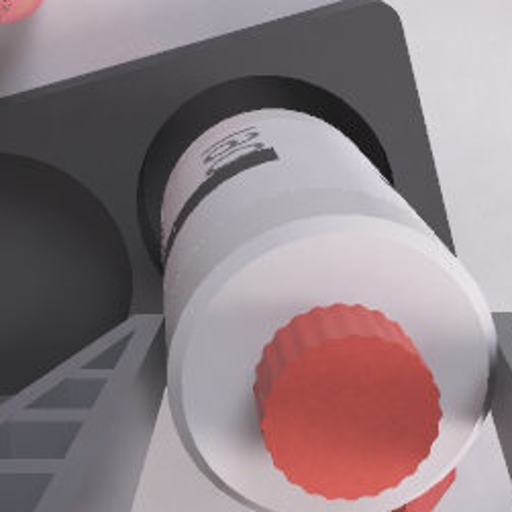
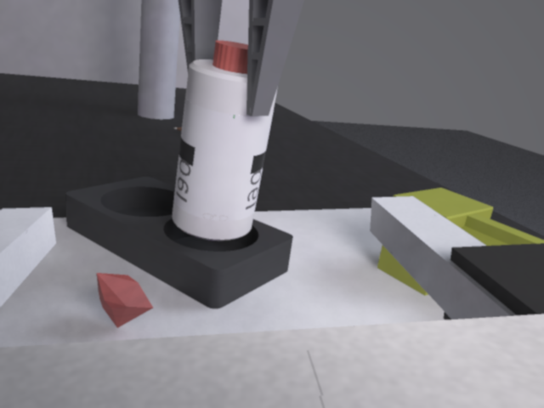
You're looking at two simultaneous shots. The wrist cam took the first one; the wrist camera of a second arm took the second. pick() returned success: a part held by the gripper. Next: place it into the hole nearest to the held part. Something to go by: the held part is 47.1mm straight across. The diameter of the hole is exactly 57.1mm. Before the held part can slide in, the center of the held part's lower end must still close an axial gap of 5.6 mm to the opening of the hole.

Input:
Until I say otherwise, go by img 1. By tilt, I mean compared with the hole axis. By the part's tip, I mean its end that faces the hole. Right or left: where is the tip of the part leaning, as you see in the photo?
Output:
left

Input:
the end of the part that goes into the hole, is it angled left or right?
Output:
left

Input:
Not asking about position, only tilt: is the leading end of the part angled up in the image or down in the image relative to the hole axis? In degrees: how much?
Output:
0°

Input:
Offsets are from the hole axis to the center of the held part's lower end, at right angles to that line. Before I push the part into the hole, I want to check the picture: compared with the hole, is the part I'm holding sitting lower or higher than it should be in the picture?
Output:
lower

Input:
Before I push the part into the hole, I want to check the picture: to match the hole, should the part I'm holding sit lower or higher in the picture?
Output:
higher
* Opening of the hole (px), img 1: [266, 206]
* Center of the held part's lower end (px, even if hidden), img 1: [271, 217]
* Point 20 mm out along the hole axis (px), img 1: [267, 230]
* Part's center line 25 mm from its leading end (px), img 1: [284, 249]
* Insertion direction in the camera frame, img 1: [-0.04, -0.34, 0.94]
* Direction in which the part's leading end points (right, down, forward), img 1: [-0.14, -0.34, 0.93]
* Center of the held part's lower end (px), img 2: [212, 222]
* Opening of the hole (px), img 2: [211, 230]
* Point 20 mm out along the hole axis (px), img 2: [214, 199]
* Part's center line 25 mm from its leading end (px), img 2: [217, 184]
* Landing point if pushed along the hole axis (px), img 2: [211, 231]
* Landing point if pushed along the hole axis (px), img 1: [271, 210]
